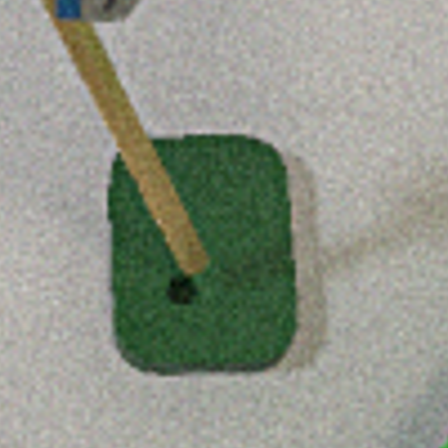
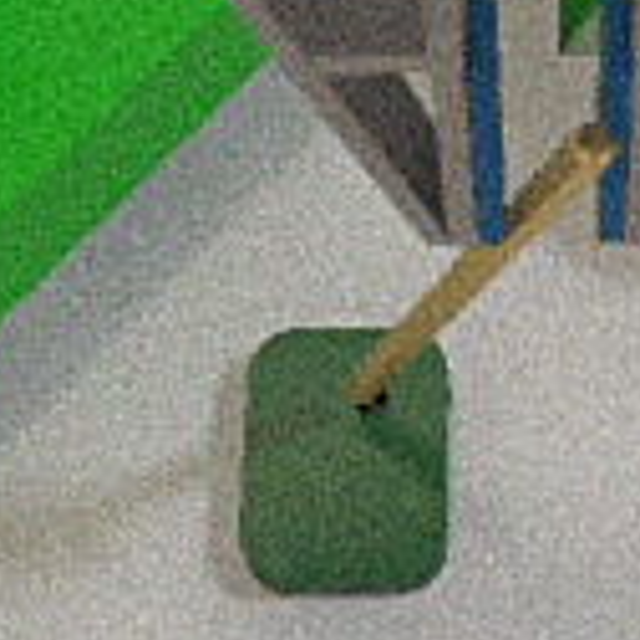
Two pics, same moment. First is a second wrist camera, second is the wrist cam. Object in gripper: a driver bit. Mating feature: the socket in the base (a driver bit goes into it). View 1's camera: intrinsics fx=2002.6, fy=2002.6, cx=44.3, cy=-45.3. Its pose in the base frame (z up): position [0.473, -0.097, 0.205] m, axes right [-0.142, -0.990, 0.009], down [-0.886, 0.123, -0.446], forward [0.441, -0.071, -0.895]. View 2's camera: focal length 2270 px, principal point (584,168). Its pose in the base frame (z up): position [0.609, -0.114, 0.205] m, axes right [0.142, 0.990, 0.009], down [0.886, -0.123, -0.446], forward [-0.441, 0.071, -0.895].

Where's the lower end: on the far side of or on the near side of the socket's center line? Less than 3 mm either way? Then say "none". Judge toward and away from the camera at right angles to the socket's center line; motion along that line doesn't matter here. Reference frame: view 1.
none

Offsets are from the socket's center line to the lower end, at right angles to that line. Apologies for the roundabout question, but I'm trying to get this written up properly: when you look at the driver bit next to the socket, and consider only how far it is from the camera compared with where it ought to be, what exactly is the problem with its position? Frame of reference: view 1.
It's too far from the camera
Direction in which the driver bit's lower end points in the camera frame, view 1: [0.28, 0.55, 0.79]
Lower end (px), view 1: (194,262)
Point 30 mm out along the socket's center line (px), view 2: (345,270)

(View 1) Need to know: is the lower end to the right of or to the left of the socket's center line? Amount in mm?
Right, 1 mm
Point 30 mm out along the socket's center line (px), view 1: (205,191)

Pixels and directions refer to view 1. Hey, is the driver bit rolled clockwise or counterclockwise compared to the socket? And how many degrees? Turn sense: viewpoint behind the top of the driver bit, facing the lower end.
Can't tell exactly from this view: probably between 19 deg clockwise and 17 deg counterclockwise. I'd look again from closer, or from another side.

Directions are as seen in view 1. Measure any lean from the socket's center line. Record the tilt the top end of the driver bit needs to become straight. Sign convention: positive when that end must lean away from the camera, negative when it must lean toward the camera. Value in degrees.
-4°

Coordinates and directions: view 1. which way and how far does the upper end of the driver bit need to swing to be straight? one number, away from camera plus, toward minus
-4°
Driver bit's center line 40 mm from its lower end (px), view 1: (91,60)

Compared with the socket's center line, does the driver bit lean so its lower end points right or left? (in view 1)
Right

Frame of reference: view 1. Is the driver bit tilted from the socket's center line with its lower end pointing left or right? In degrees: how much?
Right, 18 deg
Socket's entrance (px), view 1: (181,290)
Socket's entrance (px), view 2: (372,402)
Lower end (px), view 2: (357,390)
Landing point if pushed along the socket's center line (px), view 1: (189,280)
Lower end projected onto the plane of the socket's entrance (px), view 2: (363,413)
